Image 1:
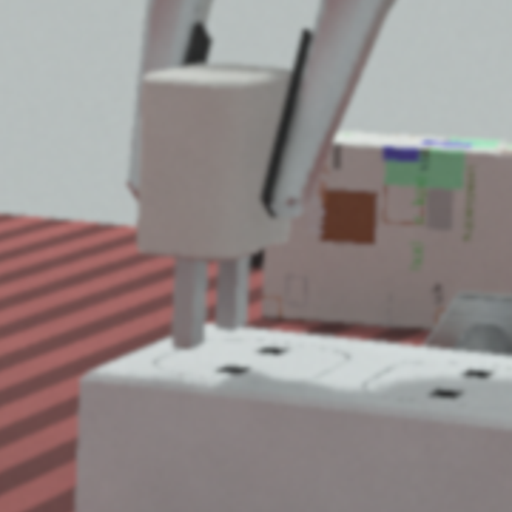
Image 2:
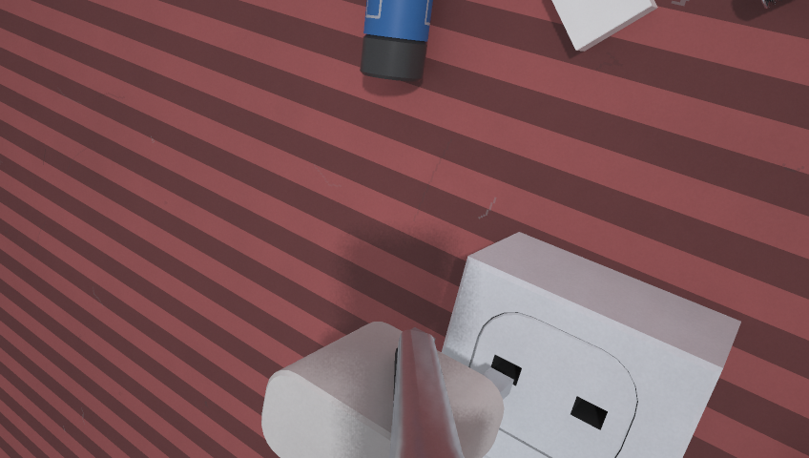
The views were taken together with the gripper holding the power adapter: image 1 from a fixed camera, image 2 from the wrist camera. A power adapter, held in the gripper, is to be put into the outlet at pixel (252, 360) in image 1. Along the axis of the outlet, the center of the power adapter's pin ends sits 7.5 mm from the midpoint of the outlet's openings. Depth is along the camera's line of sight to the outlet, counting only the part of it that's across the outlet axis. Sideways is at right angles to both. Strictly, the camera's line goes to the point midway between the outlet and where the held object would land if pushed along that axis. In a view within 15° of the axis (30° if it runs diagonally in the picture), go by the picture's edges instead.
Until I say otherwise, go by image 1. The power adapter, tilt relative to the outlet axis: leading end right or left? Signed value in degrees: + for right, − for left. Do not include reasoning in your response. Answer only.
0
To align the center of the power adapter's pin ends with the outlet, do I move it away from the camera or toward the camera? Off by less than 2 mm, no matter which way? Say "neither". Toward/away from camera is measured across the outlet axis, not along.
Away
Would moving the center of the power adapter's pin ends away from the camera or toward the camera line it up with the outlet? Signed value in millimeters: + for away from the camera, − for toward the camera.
+18.5
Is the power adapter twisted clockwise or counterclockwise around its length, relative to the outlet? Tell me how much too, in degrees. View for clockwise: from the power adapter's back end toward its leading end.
Clockwise, 1 degree
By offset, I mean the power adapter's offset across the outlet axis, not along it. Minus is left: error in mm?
-8.4 mm
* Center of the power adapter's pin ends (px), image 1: (209, 337)
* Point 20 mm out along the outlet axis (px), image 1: (257, 257)
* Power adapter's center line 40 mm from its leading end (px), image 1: (219, 124)
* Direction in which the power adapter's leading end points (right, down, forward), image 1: [-0.04, 1.00, 0.09]
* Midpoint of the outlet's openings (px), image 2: (545, 390)
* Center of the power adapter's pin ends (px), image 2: (461, 358)
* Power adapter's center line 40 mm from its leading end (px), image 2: (366, 429)
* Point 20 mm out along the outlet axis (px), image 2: (512, 426)
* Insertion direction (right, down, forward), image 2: [0.54, -0.19, 0.82]
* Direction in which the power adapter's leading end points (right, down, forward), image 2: [0.54, -0.19, 0.82]
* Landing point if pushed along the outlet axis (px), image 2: (475, 348)
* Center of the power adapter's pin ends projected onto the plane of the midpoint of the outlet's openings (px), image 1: (208, 377)
